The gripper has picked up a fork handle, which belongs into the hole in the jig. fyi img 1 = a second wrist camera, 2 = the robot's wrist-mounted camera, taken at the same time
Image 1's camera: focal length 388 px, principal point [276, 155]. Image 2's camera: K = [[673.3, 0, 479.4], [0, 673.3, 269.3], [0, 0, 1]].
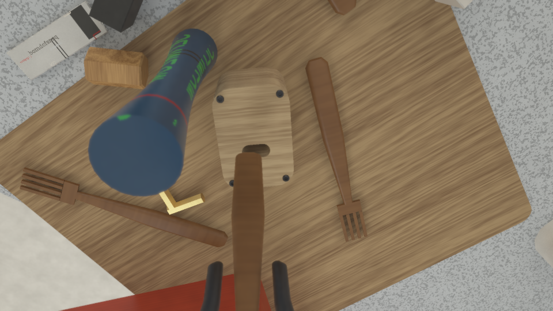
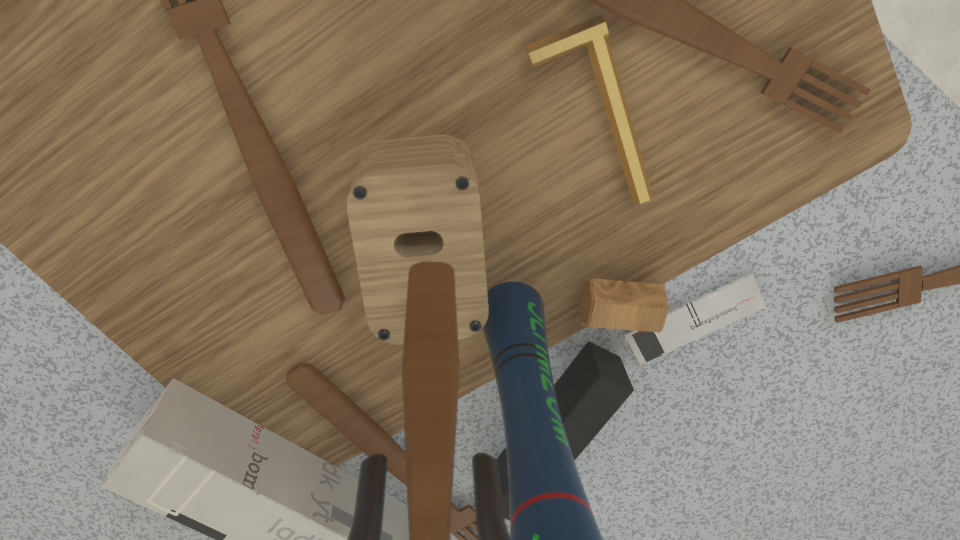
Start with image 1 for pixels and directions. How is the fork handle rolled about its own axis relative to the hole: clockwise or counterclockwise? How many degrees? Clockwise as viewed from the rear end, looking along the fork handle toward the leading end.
6° clockwise
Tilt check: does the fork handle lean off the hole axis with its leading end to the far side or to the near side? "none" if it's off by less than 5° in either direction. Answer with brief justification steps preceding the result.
Leading end at [248, 155]
50 mm back along its center line: [248, 204]
If it were straight, that would be at [248, 204]
The difference has a component of 0.0 px to the far side
At about 1.74 px/mm, that's 0.0 / 1.74 = 0.0 mm
Its rear end leans asin(0.0 / 50) = 0° that way
So: none
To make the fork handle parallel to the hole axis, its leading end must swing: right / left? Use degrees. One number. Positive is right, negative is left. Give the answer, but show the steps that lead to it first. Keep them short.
Leading end at [248, 155]
50 mm back along its center line: [248, 204]
If it were straight, that would be at [248, 204]
The difference has a component of 0.0 px left
At about 2.11 px/mm, that's 0.0 / 2.11 = 0.0 mm
Its rear end leans asin(0.0 / 50) = 0° that way
So: 0
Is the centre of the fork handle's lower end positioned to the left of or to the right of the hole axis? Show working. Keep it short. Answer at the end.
Leading end at [248, 155], hole at [256, 151]
Gap along the axis ≈ 11.4 mm
Pushed straight in, it lands at [248, 146]
Its miss has a component of 7.3 px left
Scale that way ≈ 1.63 px/mm
Offset = 7.3 / 1.63 = 4.5 mm
So: left
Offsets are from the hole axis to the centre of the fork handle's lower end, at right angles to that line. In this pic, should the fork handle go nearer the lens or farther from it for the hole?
Farther
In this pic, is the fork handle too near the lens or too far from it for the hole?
Too near
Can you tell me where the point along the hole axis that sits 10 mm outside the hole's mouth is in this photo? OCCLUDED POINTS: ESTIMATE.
[256, 158]
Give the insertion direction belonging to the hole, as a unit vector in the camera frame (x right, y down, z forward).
[-0.06, -0.47, 0.88]
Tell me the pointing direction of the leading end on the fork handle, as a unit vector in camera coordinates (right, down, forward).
[-0.06, -0.47, 0.88]
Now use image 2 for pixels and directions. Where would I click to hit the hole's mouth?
[418, 244]
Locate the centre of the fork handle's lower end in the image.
[431, 266]
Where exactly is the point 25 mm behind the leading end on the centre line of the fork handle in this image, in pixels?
[431, 304]
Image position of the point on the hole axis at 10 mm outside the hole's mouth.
[418, 256]
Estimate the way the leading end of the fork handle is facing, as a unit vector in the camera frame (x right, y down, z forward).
[-0.06, -0.47, 0.88]
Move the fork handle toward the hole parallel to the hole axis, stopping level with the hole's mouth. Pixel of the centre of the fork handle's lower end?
[431, 252]
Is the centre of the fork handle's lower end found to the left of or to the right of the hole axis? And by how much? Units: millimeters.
4.6 mm right
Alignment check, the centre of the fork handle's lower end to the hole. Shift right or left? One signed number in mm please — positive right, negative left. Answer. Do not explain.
-4.6
